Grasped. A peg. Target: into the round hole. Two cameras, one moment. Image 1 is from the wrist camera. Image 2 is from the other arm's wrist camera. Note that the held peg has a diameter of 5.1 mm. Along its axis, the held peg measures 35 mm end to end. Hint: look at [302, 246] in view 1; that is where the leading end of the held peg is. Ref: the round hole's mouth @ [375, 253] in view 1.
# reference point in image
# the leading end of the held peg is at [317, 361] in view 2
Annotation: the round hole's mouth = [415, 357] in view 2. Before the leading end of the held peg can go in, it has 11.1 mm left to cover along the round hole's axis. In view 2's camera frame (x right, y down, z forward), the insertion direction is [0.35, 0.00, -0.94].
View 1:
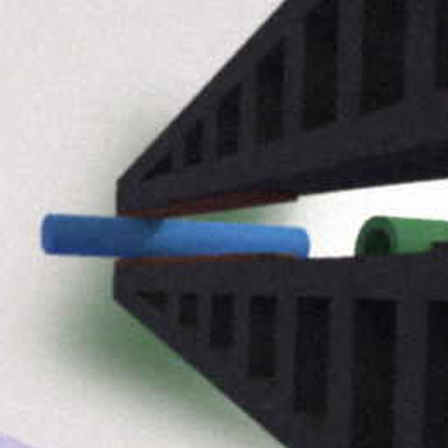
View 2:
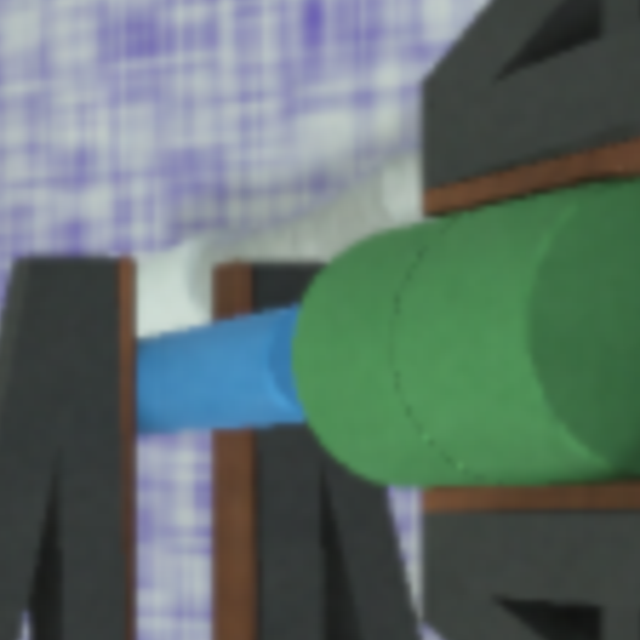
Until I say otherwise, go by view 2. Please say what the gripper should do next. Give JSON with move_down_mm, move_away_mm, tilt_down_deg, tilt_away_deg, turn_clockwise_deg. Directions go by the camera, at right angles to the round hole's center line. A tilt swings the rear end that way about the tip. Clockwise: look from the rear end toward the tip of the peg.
{"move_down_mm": 0.4, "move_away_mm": 0.3, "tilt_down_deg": 0, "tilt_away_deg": -1, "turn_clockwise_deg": 0}
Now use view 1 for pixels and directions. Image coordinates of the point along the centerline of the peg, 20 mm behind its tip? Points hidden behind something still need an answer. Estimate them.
[163, 239]
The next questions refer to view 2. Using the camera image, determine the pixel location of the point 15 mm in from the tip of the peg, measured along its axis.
[217, 376]
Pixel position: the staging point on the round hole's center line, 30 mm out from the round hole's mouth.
[196, 384]
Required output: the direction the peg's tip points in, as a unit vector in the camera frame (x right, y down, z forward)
[0.34, 0.00, -0.94]
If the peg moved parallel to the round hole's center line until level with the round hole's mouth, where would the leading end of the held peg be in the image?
[407, 350]
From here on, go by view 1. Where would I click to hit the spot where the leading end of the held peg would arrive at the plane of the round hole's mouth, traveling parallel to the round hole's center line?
[373, 250]
